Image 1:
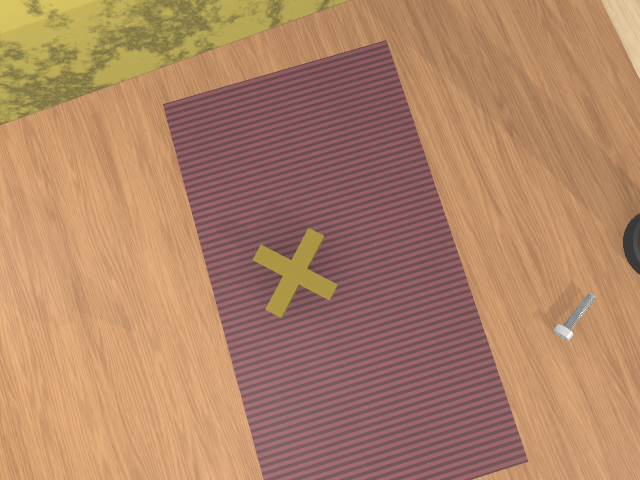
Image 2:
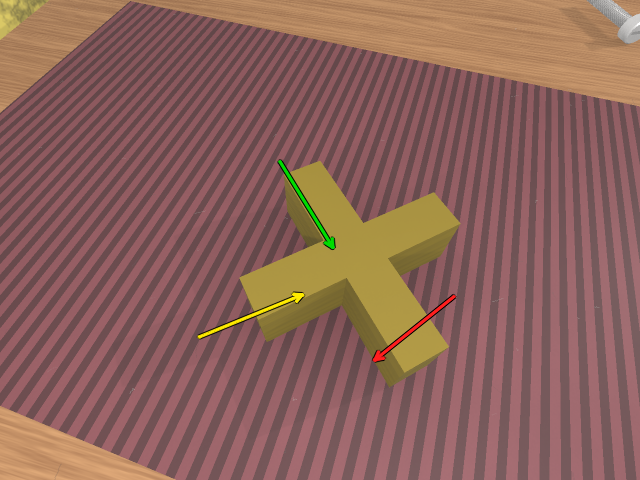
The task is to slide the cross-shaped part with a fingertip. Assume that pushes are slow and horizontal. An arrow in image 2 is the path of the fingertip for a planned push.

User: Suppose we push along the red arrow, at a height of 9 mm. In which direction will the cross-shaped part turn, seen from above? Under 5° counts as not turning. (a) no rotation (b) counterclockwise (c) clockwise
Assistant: c

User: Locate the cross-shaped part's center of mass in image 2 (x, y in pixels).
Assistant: (352, 265)
